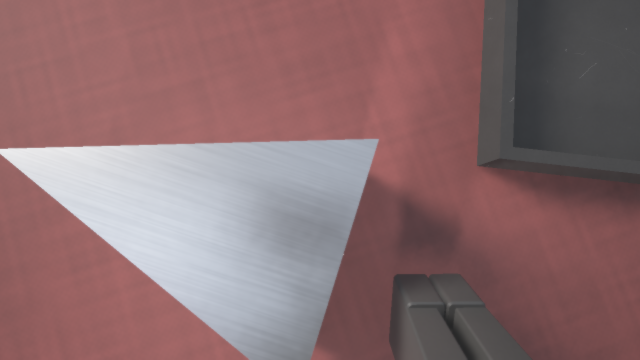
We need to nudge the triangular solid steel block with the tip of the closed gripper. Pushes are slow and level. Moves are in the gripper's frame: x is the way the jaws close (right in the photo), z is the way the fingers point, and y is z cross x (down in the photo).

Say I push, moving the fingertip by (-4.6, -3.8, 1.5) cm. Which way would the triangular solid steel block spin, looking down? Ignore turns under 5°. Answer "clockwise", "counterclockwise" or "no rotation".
counterclockwise

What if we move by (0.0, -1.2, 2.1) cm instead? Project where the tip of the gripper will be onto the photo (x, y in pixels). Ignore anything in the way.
(408, 245)

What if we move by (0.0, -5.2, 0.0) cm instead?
(441, 144)

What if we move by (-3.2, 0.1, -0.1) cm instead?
(323, 314)

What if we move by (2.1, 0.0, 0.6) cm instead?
(480, 297)
